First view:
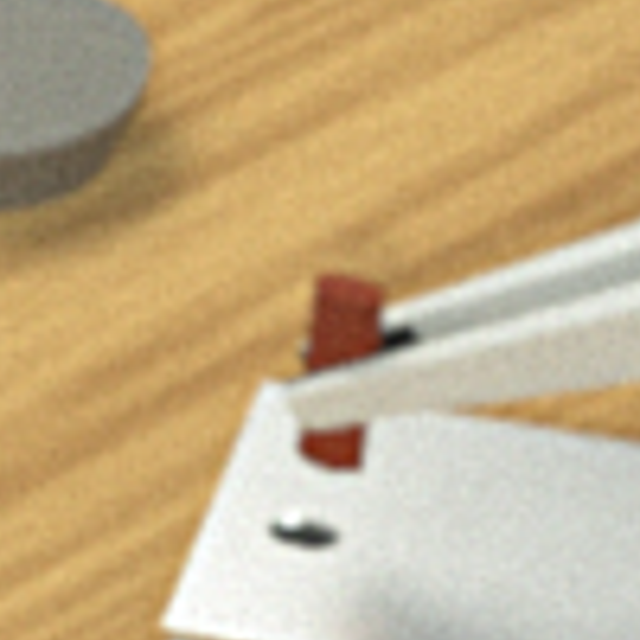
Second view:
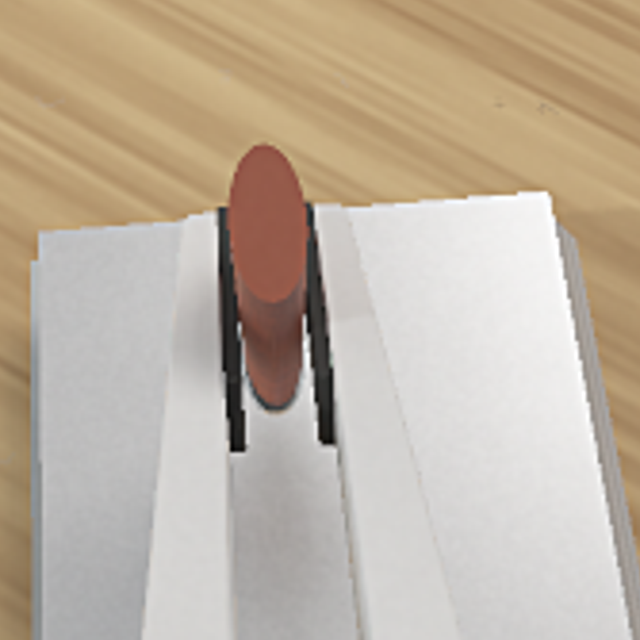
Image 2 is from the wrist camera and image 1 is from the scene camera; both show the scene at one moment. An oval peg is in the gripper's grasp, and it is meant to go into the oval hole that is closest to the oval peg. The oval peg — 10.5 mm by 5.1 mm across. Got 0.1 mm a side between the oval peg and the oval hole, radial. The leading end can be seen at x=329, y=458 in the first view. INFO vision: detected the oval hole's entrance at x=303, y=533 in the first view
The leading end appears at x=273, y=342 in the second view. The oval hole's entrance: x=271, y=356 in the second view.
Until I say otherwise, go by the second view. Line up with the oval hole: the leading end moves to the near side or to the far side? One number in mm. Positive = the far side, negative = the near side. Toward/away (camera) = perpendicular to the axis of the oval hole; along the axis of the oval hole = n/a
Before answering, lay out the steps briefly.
The second view: leading end at x=273, y=342, oval hole at x=271, y=356
The first view: leading end at x=329, y=458, oval hole at x=303, y=533
Let g be the gap along the axis, d the offset away from the second view's camera, and s the offset to the right in the second view
s ≈ 0.2 mm
In the second view it looks 1.1 mm out along the axis: 0.34 g + 0.94 d = 1.1
In the first view it looks 10.3 mm out along the axis: 0.68 g + 0.27 d + 0.68 s = 10.3
Solving: g = 16.9 mm, d = -4.9 mm
Final answer: 4.9
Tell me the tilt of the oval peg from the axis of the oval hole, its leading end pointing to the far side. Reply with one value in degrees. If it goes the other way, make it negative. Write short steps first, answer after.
If it were straight, the oval peg would be seen about 21° from end-on
It's seen about 12° from end-on
Its tail end leans 21 - 12 = 9° to the near side, so its leading end points to the far side
Final answer: 9
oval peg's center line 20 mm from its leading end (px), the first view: x=340, y=365
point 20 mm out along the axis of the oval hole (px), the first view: x=295, y=438
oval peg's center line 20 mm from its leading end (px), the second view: x=270, y=284
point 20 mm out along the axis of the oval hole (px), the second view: x=266, y=273
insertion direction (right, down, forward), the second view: [0.06, 0.51, 0.86]
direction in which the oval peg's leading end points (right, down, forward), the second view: [0.05, 0.38, 0.93]
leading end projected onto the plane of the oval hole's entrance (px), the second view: x=276, y=407
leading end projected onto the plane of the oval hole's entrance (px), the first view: x=336, y=538
